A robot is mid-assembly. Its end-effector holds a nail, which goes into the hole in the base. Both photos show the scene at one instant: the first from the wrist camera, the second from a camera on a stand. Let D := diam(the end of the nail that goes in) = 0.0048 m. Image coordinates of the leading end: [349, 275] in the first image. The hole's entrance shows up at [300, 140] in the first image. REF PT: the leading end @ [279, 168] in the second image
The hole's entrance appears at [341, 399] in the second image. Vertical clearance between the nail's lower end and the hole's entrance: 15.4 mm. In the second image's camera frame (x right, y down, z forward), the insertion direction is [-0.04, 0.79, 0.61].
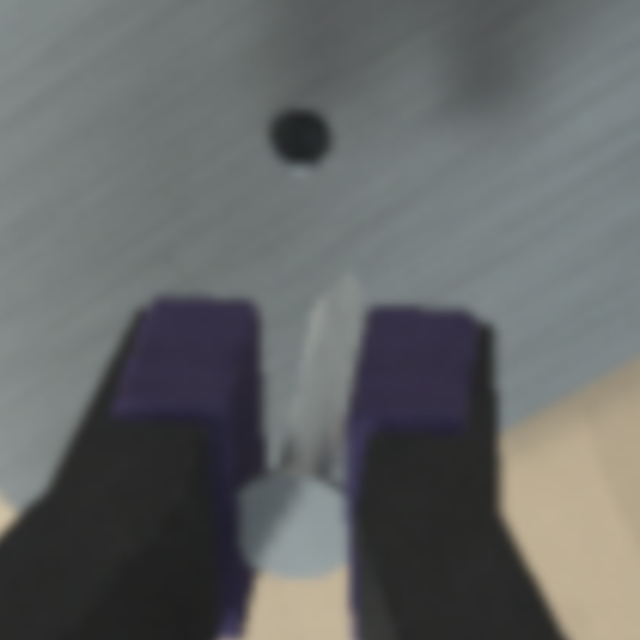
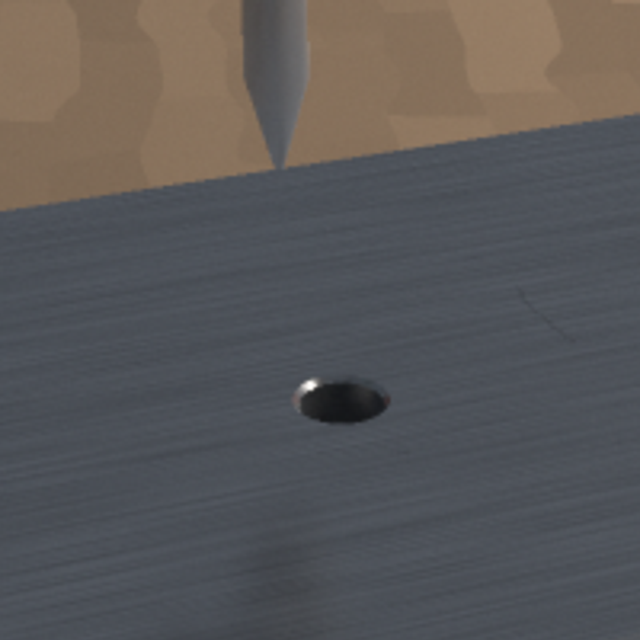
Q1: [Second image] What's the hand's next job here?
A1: Move the nail 4.4 mm to the right and 8.3 mm nearer to the camera. Then guide it straight in.
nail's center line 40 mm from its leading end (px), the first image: [296, 517]
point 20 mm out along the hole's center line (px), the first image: [272, 234]
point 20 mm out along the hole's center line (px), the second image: [338, 158]
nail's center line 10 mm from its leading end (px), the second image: [275, 42]
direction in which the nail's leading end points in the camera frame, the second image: [-0.04, 0.79, 0.62]
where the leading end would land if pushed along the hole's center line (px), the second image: [283, 347]
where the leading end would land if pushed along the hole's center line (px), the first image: [366, 201]
